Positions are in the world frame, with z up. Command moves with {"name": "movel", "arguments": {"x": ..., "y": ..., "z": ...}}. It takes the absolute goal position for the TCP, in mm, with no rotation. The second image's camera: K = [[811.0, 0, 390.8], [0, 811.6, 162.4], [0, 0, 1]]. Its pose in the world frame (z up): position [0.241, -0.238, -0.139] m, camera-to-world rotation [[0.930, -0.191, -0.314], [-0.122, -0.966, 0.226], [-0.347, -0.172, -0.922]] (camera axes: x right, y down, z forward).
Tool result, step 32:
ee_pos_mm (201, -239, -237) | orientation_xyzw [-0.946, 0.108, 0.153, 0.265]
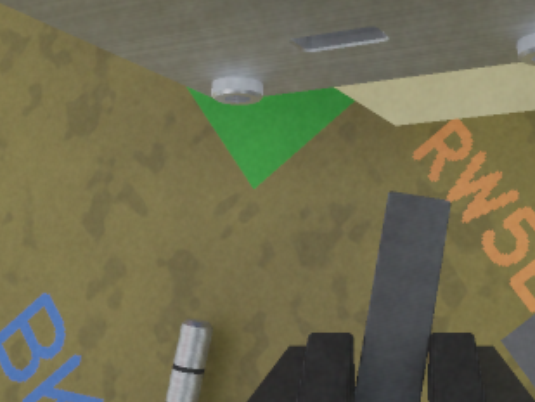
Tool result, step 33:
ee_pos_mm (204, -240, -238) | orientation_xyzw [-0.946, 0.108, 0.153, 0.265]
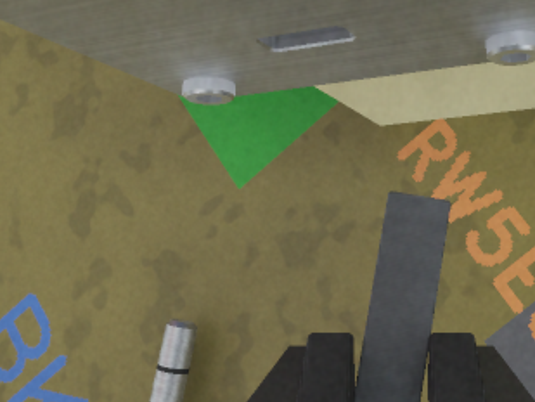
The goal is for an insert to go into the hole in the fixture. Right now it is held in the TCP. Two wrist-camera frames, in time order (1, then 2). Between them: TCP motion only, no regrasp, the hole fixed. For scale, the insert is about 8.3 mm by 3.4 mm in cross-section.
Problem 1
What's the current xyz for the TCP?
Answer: (204, -240, -238)
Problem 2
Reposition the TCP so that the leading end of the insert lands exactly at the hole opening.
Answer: {"name": "movel", "arguments": {"x": 206, "y": -230, "z": -203}}
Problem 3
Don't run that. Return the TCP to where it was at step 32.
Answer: {"name": "movel", "arguments": {"x": 201, "y": -239, "z": -237}}
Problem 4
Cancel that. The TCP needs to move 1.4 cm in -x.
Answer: {"name": "movel", "arguments": {"x": 190, "y": -240, "z": -238}}
